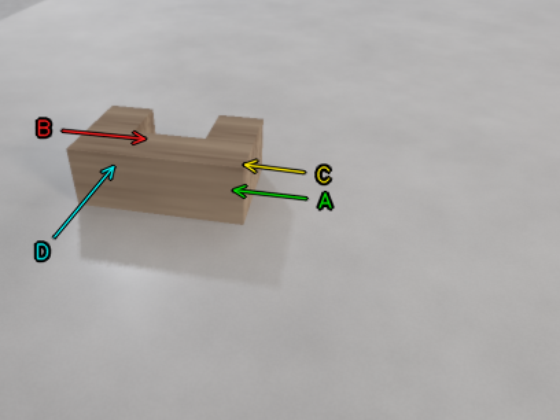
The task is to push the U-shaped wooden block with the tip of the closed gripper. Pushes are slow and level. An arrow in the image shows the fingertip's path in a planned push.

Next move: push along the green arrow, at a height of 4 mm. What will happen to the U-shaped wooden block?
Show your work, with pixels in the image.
The push goes from [306, 198] to [234, 190].
In the image, it goes mostly left.
The center of mass is at [170, 164]. Projected to the push's height, it's at [172, 182].
The push's line passes through the center of mass.
Pushing left, through the center of mass, slides it with almost no turn.
Answer: It slides along with almost no turn.
